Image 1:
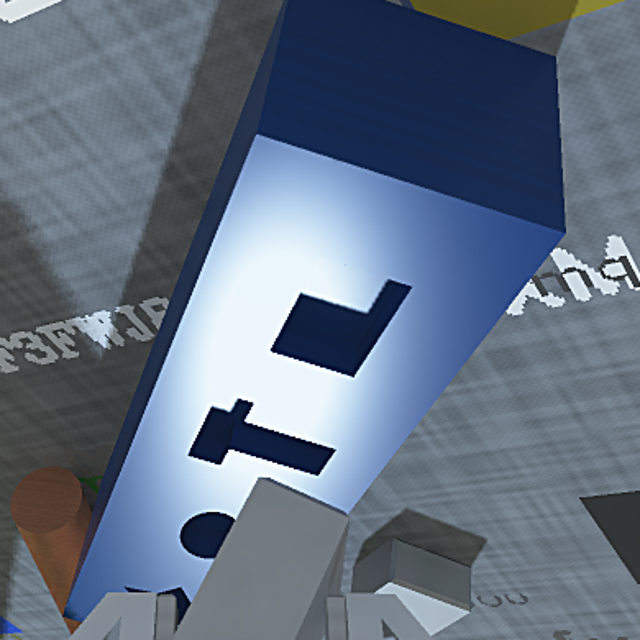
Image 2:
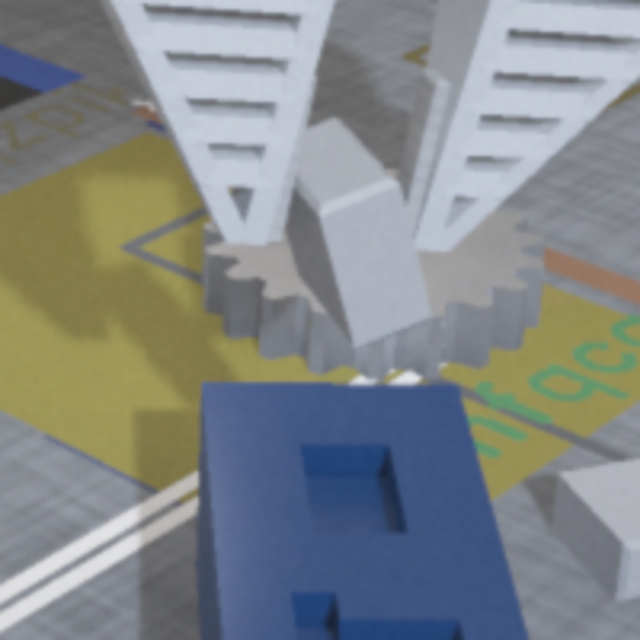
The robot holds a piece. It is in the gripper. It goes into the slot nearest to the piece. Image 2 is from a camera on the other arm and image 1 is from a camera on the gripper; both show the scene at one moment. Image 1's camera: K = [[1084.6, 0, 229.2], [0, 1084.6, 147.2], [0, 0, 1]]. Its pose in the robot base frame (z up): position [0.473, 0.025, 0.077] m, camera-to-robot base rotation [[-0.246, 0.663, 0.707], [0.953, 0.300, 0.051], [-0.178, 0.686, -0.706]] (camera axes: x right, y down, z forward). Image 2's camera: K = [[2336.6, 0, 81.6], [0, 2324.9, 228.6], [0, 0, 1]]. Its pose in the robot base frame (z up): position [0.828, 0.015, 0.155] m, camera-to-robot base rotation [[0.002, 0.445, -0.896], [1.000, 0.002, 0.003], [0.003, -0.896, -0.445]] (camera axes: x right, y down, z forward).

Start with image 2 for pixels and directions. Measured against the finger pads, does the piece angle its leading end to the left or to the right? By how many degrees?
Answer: right, 26°
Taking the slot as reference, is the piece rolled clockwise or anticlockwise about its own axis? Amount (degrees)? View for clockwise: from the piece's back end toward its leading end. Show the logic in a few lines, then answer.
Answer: Across its leading end, its midline runs from [333, 313] to [396, 288]
Matched to the slot, that would run from [331, 309] to [398, 293]
So it's rolled about 16° anticlockwise
Answer: anticlockwise, 16°
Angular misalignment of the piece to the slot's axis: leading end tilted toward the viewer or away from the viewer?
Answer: away
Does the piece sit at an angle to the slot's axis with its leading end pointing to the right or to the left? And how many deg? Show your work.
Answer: Leading end at [365, 301]
20 mm back along its center line: [328, 162]
If it were straight, that would be at [375, 150]
The difference has a component of 45.6 px to the left
At about 8.67 px/mm, that's 45.6 / 8.67 = 5.3 mm
Its back end leans asin(5.3 / 20) = 15° that way, so its leading end points to the right
Answer: right, 15°
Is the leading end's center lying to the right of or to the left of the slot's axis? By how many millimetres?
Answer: right, 0.1 mm
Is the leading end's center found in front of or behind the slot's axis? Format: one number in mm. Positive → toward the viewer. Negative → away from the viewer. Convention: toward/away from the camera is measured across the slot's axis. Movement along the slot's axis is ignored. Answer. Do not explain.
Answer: +1.5
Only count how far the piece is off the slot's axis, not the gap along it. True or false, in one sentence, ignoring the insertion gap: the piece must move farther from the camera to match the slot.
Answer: True, it must move farther from the camera.
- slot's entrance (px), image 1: [337, 320]
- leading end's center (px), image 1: [303, 534]
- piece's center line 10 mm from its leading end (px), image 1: [263, 619]
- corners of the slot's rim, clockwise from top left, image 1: [318, 257], [412, 286], [353, 377], [269, 351]
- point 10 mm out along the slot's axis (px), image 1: [328, 389]
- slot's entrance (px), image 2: [352, 486]
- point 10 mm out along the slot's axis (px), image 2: [356, 419]
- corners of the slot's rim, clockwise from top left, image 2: [299, 443], [388, 444], [408, 533], [313, 532]
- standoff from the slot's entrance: 27.5 mm
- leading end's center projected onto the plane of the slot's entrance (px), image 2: [352, 493]
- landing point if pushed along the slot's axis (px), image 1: [332, 327]
